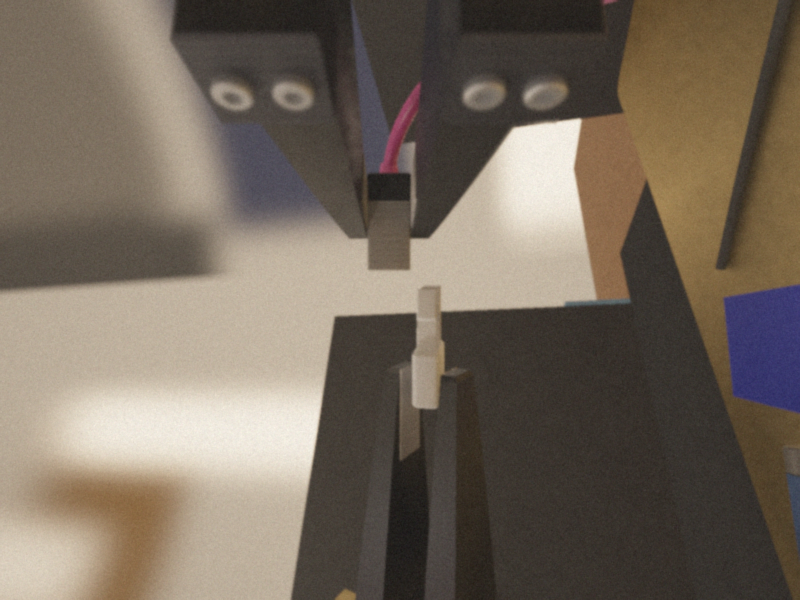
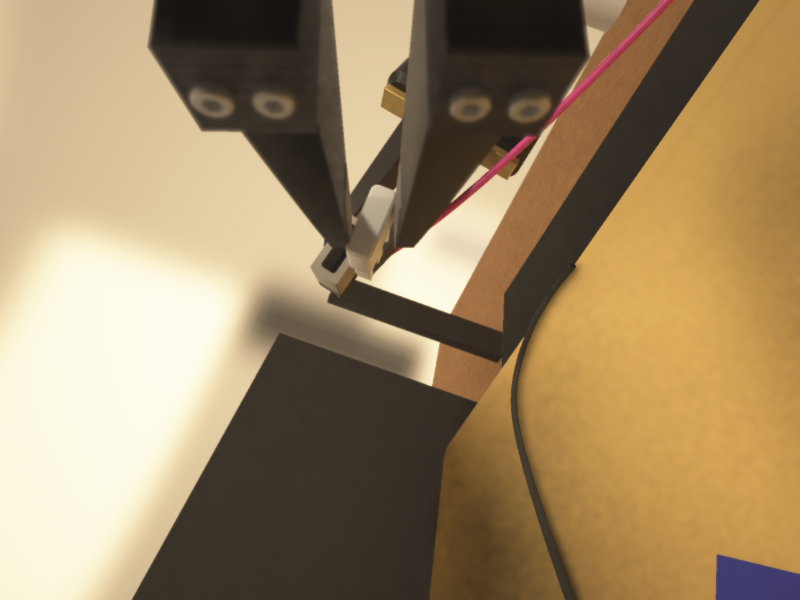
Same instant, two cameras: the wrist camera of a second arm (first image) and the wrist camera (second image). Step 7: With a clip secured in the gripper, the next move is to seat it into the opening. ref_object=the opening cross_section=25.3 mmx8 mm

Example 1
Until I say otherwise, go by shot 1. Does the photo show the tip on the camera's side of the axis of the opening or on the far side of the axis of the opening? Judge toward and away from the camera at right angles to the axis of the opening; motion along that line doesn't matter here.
Camera's side

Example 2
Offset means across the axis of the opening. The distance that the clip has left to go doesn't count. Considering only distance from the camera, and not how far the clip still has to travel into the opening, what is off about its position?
It is too close to the camera

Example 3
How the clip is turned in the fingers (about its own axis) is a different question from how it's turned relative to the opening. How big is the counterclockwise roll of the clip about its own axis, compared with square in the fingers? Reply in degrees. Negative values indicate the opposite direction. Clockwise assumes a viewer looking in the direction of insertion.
-22.1

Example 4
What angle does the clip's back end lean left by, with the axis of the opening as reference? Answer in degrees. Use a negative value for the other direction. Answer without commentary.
0.0

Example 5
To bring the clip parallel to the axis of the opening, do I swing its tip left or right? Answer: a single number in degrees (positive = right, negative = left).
0.0

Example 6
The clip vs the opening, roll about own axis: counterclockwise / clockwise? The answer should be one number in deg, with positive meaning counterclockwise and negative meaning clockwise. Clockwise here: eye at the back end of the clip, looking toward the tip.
10.7

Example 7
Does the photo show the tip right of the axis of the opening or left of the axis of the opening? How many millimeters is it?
15.7 mm right

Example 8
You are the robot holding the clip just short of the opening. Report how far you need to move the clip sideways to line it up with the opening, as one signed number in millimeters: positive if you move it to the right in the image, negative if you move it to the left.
-15.7 mm

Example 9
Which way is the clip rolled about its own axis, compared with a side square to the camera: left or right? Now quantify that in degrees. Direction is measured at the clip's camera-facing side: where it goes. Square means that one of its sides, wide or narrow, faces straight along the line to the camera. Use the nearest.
5.3° left

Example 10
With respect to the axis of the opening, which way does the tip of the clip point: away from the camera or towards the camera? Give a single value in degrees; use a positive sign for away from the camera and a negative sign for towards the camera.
0.0
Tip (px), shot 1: (429, 287)
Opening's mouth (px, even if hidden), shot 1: (389, 268)
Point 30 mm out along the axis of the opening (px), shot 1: (389, 345)
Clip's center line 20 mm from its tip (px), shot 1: (429, 338)
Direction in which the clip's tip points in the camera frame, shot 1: [0.00, -1.00, -0.10]
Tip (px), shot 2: (373, 256)
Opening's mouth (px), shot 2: (342, 248)
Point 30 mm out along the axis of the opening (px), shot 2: (336, 224)
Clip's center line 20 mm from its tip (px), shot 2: (372, 241)
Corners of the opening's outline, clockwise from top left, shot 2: (350, 222), (364, 231), (334, 274), (319, 265)
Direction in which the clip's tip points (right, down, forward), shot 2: [-0.02, 0.20, 0.98]
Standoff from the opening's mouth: 7.0 mm
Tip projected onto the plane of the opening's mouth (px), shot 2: (373, 260)
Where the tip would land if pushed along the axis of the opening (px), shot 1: (430, 269)
